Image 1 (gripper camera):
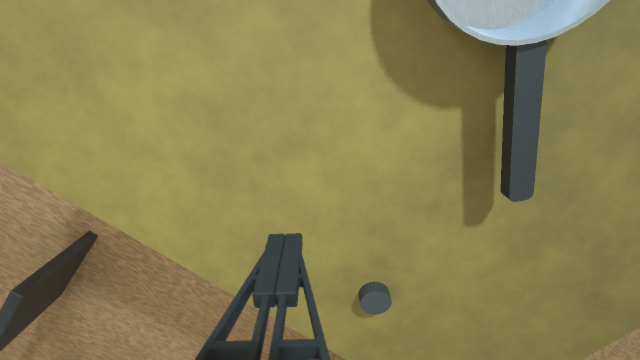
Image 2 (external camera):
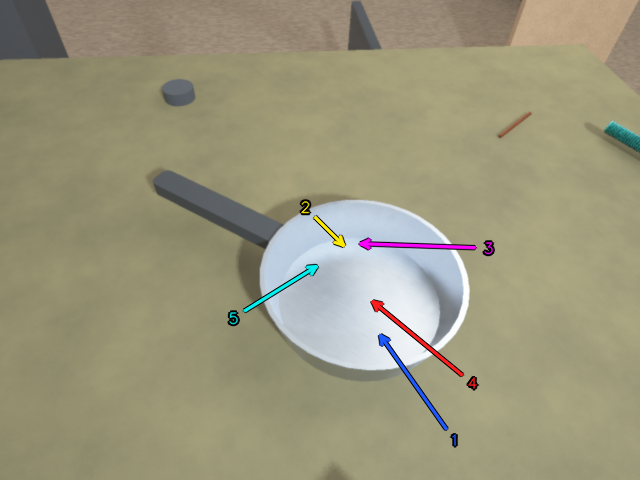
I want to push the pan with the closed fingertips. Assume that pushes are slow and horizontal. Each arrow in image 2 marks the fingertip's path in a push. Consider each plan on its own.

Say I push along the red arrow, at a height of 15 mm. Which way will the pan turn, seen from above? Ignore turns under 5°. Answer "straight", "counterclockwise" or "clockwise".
straight

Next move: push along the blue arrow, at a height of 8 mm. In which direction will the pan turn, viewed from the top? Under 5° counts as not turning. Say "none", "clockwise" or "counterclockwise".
none
